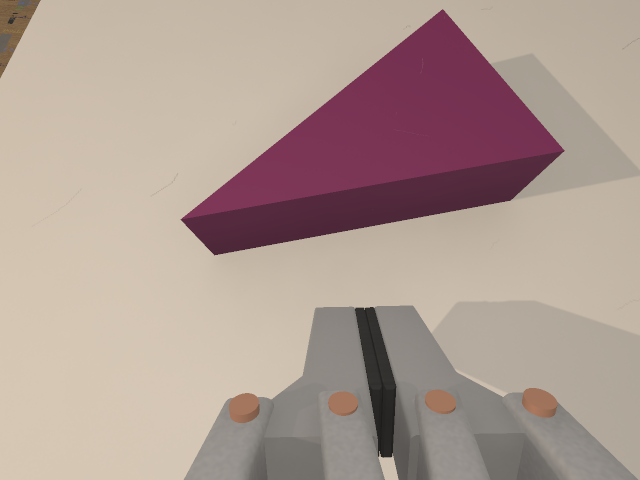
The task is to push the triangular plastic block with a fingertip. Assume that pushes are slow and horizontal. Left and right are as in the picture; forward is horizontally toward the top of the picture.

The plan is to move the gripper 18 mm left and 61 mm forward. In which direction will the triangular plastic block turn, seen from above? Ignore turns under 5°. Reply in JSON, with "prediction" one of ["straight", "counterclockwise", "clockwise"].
{"prediction": "clockwise"}

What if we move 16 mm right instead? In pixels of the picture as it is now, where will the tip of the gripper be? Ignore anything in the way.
(427, 335)

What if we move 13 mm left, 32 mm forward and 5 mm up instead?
(311, 212)
